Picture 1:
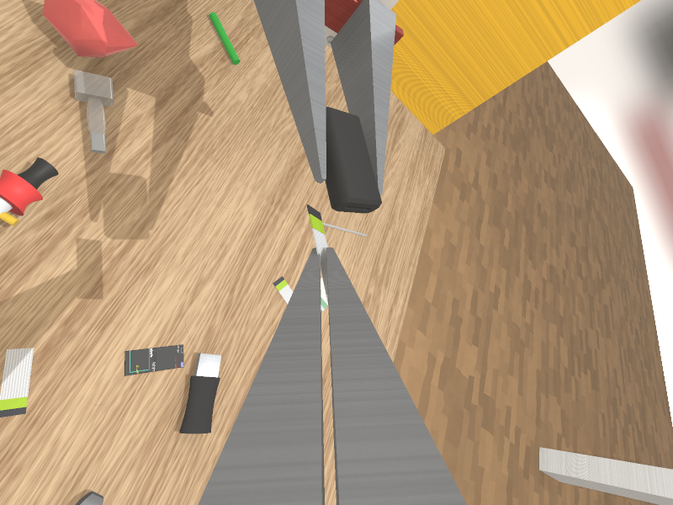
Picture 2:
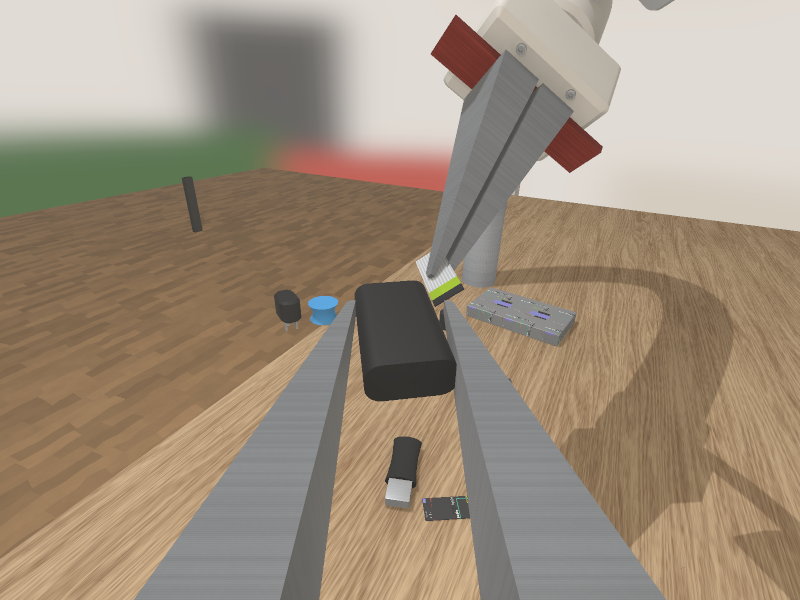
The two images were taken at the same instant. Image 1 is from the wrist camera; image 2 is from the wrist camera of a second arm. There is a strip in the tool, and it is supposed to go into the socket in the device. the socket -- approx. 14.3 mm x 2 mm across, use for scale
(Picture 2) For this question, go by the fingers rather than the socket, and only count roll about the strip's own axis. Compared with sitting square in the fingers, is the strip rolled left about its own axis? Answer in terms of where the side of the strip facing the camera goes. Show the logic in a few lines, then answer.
Across its tip, its midline runs from [434, 306] to [464, 288]
Square in the fingers, that would run from [438, 310] to [460, 284]
So it's rolled about 22° right
Answer: No
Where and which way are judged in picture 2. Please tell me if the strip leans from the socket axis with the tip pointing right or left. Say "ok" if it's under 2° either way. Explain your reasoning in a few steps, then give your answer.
Tip at [449, 297]
30 mm back along its center line: [432, 263]
If it were straight, that would be at [432, 263]
The difference has a component of 0.0 px right
At about 2.29 px/mm, that's 0.0 / 2.29 = 0.0 mm
Its tail end leans asin(0.0 / 30) = 0° that way
Answer: ok
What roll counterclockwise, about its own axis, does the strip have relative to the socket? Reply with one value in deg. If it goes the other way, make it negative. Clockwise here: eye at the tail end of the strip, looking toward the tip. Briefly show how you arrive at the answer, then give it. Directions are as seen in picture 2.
Across its tip, its midline runs from [434, 306] to [464, 288]
Matched to the socket, that would run from [432, 298] to [466, 296]
So it's rolled about 32° clockwise
Answer: -32
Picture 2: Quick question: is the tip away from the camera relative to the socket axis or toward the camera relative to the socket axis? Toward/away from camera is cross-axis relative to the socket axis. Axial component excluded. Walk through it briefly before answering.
Picture 2: tip at [449, 297], socket at [388, 295]
Picture 1: tip at [313, 209], socket at [358, 208]
Let g be the gap along the axis, d the offset away from picture 2's camera, and s the offset to the right in picture 2
s ≈ 20.7 mm
In picture 2 it looks -6.3 mm out along the axis: 0.51 g - 0.85 d + 0.12 s = -6.3
In picture 1 it looks -4.4 mm out along the axis: 0.94 g + 0.14 d - 0.31 s = -4.4
Solving: g = 0.6 mm, d = 10.7 mm
Answer: Away
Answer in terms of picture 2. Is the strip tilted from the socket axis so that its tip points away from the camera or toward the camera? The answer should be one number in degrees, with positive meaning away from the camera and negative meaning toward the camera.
0
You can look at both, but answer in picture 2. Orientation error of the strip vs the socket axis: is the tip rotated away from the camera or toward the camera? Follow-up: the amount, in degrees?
0°
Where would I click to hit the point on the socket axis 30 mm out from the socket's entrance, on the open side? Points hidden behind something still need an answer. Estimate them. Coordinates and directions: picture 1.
[374, 272]
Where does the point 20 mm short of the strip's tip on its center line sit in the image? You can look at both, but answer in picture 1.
[323, 254]
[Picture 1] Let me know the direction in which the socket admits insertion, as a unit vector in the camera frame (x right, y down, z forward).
[-0.21, -0.95, 0.23]
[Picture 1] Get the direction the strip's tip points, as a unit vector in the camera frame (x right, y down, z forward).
[-0.21, -0.95, 0.23]
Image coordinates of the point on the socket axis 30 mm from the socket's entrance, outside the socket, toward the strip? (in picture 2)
[380, 260]
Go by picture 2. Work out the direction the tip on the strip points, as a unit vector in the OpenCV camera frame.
[0.15, 0.50, -0.85]
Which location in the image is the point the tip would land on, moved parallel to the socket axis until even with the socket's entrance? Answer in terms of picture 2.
[449, 298]
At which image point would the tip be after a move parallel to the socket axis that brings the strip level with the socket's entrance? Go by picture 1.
[313, 208]
